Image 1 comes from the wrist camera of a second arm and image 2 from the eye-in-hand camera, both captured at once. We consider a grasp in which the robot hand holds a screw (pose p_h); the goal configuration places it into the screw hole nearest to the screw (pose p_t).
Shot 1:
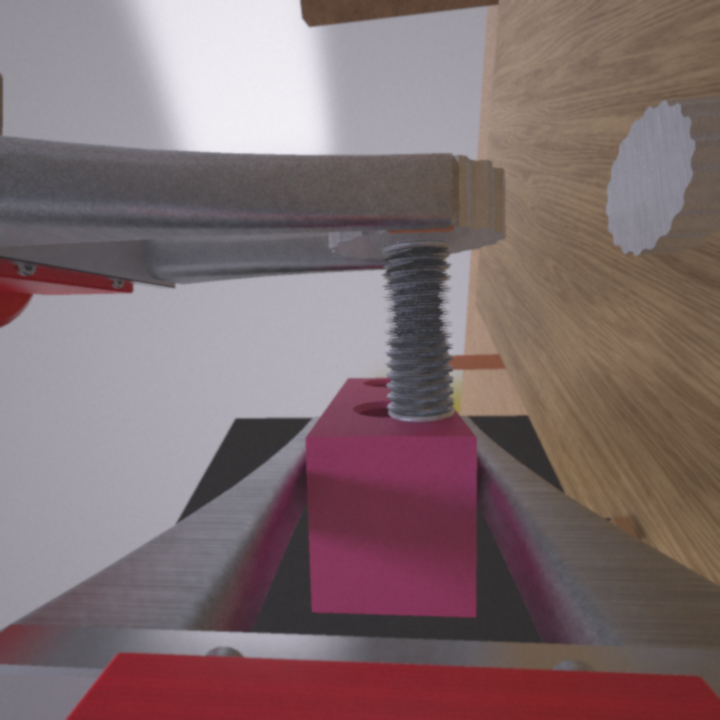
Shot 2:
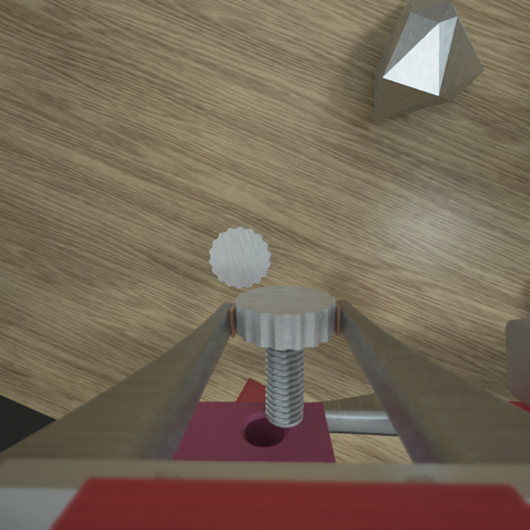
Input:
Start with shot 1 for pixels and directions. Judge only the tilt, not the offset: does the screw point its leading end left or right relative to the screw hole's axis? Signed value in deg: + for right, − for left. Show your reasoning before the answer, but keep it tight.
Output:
Leading end at (420, 414)
50 mm back along its center line: (415, 240)
If it were straight, that would be at (419, 241)
The difference has a component of 4.5 px left
At about 3.58 px/mm, that's 4.5 / 3.58 = 1.3 mm
Its tail end leans asin(1.3 / 50) = 1° that way, so its leading end points right
Answer: 1
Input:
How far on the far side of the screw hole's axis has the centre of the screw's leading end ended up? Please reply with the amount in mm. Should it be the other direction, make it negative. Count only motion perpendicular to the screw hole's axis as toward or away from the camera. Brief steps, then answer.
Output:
Shot 1: leading end at (420, 414), screw hole at (389, 408)
Shot 2: leading end at (284, 414), screw hole at (264, 427)
Let g be the gap along the axis, d the offset away from shot 1's camera, and s the offset to the right in shot 1
s ≈ 9.5 mm
In shot 1 it looks -1.7 mm out along the axis: 0.98 g + 0.22 d - 0.01 s = -1.7
In shot 2 it looks 10.7 mm across the axis (right is positive): -0.99 d + 0.13 s = 10.7
Solving: g = 0.5 mm, d = -9.6 mm
Answer: -9.6
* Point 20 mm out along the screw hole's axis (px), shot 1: (388, 346)
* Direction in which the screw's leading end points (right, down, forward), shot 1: [0.05, 0.99, 0.12]
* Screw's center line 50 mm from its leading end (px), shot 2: (284, 324)
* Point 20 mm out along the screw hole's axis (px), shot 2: (263, 390)
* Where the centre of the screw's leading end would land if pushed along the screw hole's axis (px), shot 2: (284, 415)
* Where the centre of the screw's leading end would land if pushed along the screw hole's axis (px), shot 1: (420, 415)
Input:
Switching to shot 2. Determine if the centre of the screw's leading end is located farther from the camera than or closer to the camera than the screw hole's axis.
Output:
Farther
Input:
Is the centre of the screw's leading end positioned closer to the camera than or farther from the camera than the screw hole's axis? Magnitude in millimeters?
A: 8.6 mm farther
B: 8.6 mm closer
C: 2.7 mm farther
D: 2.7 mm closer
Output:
A
